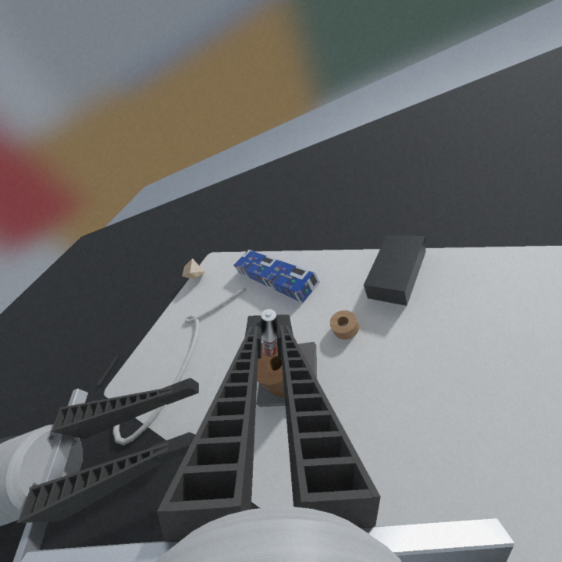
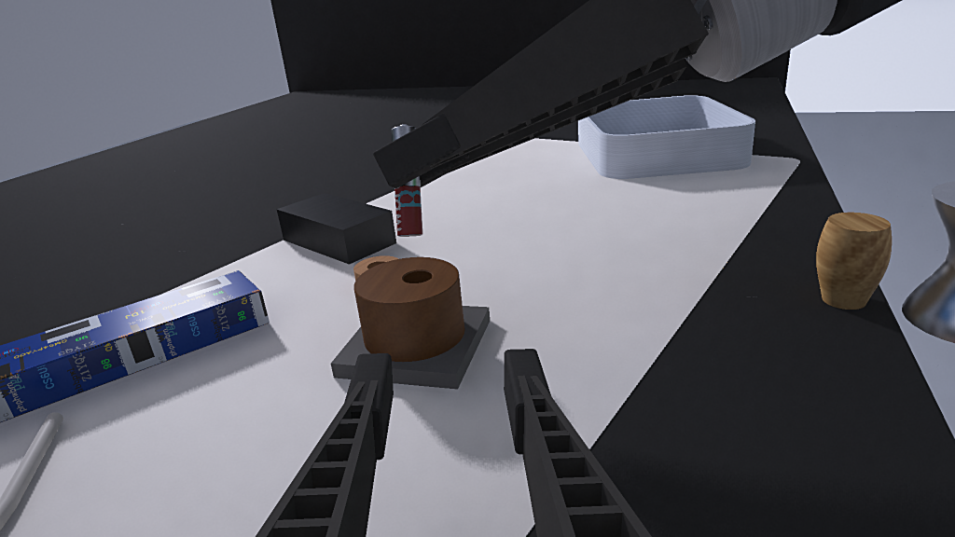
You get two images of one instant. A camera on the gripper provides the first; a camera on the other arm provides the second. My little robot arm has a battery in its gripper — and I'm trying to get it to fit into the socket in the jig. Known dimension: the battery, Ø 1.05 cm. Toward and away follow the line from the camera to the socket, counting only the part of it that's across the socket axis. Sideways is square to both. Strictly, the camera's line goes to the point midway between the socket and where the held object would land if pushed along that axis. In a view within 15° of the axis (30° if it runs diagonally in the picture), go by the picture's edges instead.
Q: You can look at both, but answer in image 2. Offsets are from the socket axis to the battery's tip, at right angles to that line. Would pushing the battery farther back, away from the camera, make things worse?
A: Yes

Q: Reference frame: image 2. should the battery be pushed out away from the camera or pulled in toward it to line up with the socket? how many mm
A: pulled in toward the camera, 3.3 mm

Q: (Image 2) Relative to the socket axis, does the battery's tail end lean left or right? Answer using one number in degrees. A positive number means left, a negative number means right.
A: -4

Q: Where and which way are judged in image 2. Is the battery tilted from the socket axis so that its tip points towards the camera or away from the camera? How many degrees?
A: Towards, 25 degrees

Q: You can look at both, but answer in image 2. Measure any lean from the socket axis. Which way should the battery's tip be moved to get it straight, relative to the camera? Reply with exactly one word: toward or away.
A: away

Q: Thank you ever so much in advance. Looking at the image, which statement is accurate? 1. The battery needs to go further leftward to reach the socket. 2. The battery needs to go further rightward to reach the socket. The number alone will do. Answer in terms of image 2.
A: 2

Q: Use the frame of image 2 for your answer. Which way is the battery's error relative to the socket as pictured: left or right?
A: Left
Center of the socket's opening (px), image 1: [275, 363]
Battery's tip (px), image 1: [269, 351]
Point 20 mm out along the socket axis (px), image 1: [264, 352]
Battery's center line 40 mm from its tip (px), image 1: [268, 318]
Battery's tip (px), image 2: [410, 235]
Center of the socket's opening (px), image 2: [417, 276]
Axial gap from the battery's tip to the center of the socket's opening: 17.1 mm
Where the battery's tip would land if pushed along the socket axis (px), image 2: [415, 273]
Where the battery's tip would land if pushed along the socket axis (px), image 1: [278, 360]
